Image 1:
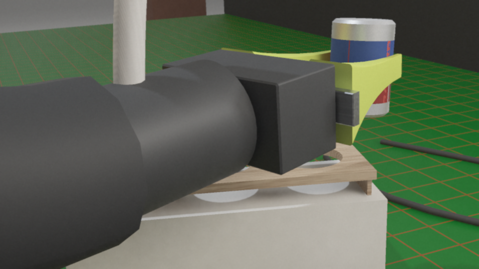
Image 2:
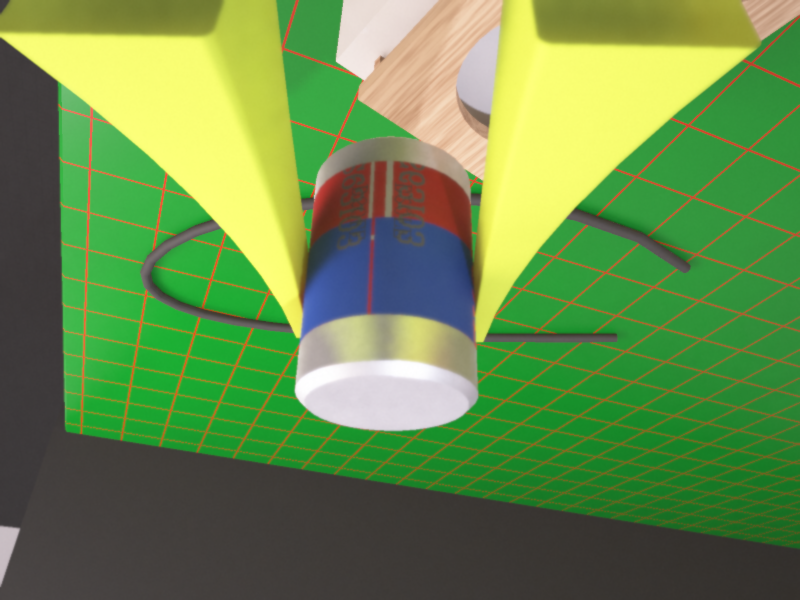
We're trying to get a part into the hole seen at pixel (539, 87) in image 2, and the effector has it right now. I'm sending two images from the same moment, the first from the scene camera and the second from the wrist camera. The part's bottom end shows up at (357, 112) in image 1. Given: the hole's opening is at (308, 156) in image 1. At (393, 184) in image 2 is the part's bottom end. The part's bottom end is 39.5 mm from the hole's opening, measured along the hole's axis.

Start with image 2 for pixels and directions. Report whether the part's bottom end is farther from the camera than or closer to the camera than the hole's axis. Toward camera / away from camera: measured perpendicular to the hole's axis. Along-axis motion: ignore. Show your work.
Image 2: leading end at (393, 184), hole at (539, 87)
Image 1: leading end at (357, 112), hole at (308, 156)
Let g be the gap along the axis, d the offset away from image 2's camera, and s the offset to the right in image 2
s ≈ -40.4 mm
In image 2 it looks 16.1 mm out along the axis: 0.63 g + 0.77 d + 0.12 s = 16.1
In image 1 it looks 28.8 mm out along the axis: 0.94 g + 0.28 d + 0.17 s = 28.8
Solving: g = 39.5 mm, d = -5.1 mm
So: closer
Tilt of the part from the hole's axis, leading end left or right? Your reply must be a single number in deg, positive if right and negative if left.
0
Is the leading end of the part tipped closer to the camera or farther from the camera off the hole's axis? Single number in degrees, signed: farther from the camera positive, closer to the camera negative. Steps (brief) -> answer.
If it were straight, the part would be seen about 46° from end-on
It's seen about 52° from end-on
Its rear end leans 52 - 46 = 6° farther from the camera, so its leading end points closer to the camera
So: -6
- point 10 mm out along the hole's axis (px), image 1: (308, 143)
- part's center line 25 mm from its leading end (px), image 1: (360, 73)
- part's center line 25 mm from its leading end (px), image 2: (390, 267)
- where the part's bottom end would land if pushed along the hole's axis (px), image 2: (398, 83)
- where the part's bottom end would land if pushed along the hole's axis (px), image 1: (356, 169)
